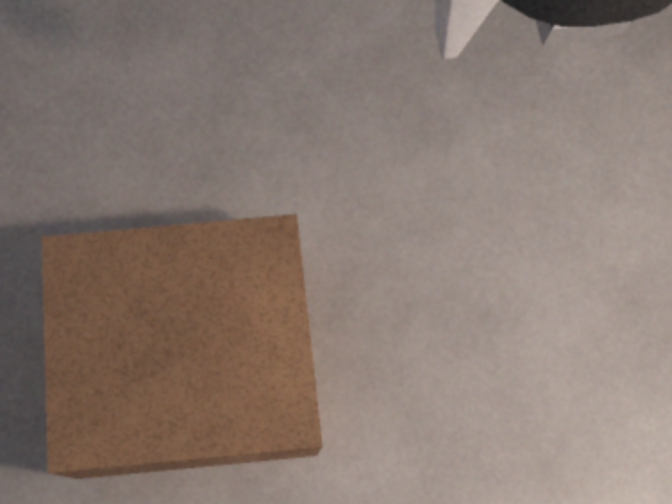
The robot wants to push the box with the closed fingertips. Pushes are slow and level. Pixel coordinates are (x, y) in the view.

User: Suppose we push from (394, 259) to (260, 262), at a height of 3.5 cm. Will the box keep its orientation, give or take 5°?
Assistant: No
